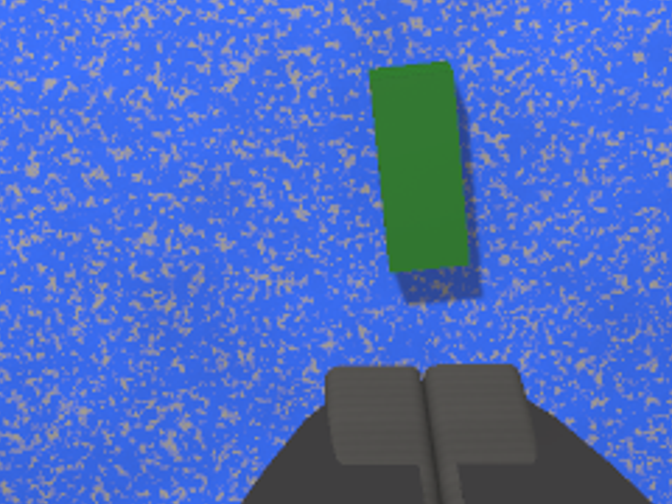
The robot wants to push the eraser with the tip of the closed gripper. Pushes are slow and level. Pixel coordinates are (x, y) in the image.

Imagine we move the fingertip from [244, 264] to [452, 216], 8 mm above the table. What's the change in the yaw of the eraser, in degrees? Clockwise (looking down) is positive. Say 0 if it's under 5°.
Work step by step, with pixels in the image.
In the image, it goes mostly right.
The center of mass is at [418, 167].
The push's line passes below the center of mass.
Pushing right, below the center of mass, turns it counterclockwise.
Answer: -48
